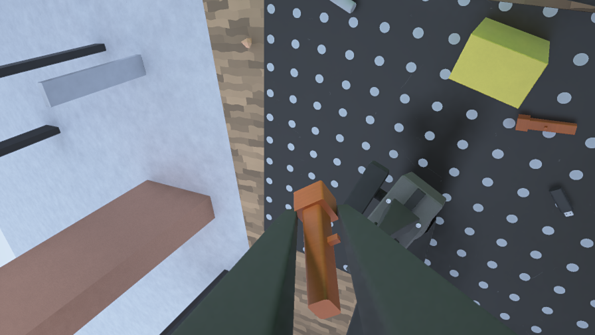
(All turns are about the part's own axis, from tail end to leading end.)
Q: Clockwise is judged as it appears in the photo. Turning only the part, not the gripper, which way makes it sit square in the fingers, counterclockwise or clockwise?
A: Clockwise
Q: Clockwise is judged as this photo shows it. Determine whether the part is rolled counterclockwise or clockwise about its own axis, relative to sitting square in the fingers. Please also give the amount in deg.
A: 26° counterclockwise
